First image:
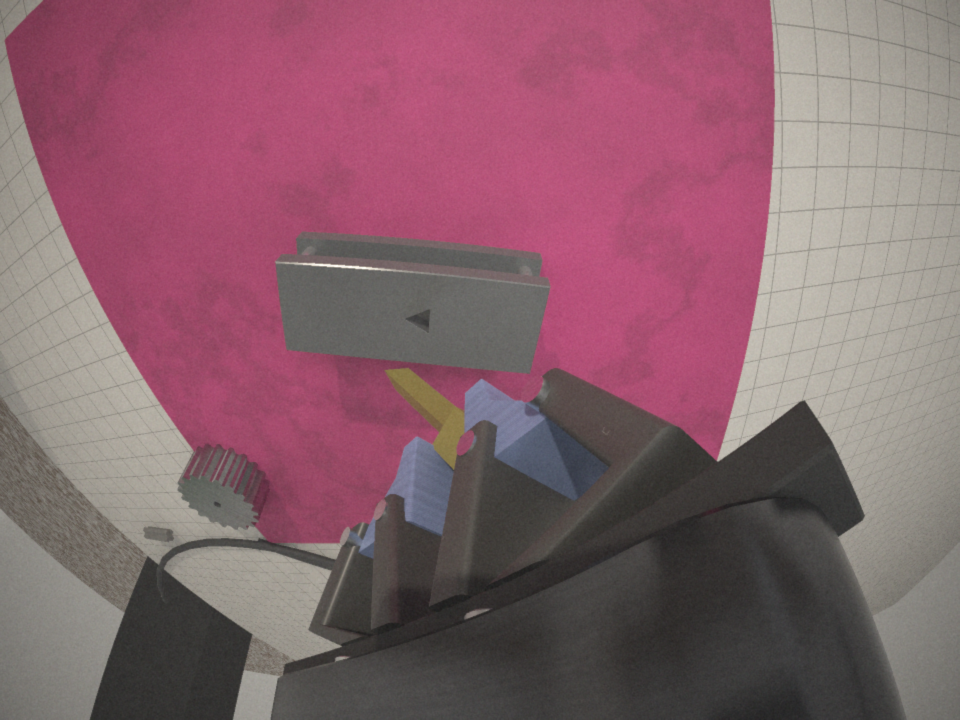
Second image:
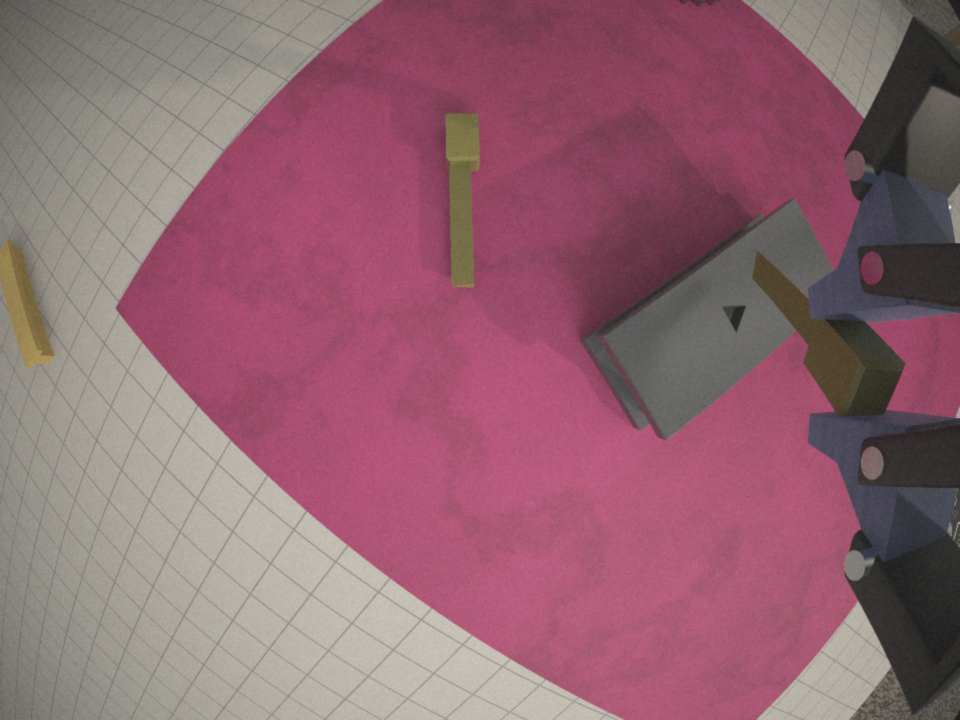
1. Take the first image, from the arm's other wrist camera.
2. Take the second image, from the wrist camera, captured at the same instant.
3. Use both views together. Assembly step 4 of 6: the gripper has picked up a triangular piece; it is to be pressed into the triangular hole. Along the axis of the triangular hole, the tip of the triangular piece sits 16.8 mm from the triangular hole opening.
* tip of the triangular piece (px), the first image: (396,376)
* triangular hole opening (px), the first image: (421,320)
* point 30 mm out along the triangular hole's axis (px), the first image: (409,379)
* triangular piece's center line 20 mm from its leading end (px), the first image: (422,399)
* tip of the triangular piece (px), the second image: (762,265)
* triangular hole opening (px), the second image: (734,314)
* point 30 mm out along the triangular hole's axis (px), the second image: (798,302)
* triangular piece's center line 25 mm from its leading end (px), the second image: (799,303)
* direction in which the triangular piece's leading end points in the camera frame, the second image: [0.21, -0.52, 0.83]
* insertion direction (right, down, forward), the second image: [-0.01, 0.00, 1.00]
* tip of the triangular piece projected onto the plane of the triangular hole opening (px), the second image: (729,276)
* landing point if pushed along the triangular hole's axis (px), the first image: (403,344)
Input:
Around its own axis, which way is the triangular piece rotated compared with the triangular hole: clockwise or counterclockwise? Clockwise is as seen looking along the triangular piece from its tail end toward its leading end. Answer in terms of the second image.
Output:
clockwise
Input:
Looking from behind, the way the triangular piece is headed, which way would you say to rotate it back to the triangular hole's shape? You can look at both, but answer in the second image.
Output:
Counterclockwise.
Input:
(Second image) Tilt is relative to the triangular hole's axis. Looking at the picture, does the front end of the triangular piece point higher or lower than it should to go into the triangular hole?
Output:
higher
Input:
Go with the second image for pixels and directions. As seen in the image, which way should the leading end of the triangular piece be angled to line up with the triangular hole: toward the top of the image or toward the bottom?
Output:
bottom
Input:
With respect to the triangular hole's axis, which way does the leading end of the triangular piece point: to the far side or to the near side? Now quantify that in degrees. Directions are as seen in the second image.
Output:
far side, 22°
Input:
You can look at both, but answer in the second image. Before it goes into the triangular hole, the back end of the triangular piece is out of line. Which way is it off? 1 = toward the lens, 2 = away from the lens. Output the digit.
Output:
1
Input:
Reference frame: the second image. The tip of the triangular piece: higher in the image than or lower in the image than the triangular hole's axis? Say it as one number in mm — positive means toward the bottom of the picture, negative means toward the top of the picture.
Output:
-11.3
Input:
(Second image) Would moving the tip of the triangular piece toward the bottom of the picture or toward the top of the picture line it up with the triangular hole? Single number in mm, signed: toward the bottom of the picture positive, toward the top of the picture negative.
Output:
11.3
